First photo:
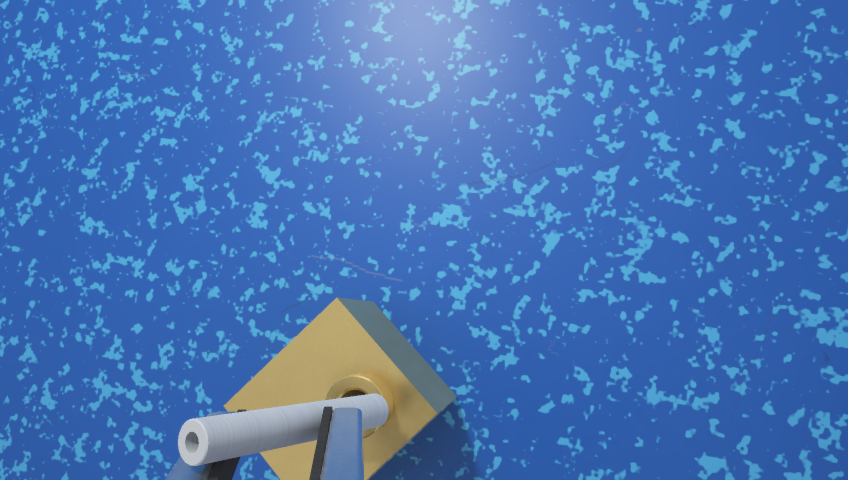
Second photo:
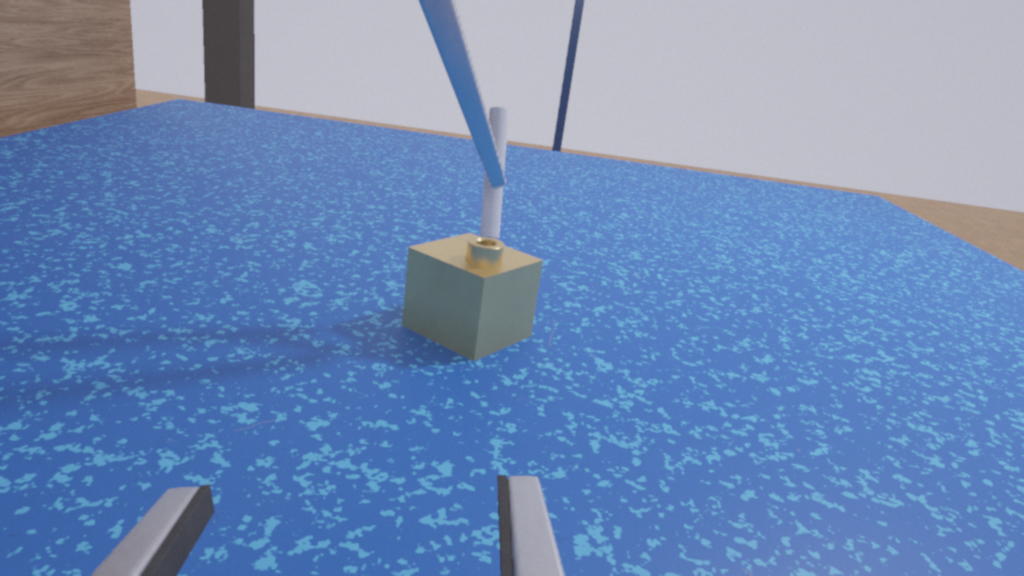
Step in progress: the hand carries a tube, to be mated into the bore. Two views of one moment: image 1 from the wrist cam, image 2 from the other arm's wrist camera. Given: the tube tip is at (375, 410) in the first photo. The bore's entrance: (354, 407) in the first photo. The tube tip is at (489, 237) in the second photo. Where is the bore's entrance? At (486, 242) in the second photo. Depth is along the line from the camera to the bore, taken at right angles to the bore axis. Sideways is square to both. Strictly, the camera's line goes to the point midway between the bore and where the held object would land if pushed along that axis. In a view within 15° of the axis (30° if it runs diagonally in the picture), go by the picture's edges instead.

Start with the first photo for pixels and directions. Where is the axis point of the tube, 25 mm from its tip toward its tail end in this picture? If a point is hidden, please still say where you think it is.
(315, 420)

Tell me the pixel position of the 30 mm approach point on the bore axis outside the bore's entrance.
(318, 423)

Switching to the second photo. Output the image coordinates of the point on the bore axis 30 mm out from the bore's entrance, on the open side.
(493, 182)

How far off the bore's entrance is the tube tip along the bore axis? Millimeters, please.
5.0 mm

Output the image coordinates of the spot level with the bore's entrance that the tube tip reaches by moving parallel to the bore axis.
(488, 247)

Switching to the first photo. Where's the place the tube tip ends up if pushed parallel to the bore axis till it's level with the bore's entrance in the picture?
(379, 407)

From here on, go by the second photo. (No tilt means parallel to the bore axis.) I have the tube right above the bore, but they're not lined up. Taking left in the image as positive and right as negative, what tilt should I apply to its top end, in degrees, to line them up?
-3°

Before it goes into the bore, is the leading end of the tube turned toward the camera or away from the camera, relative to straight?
toward

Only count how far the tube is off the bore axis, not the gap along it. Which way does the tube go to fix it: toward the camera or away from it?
Away from the camera, 7.6 mm.

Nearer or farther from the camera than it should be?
nearer
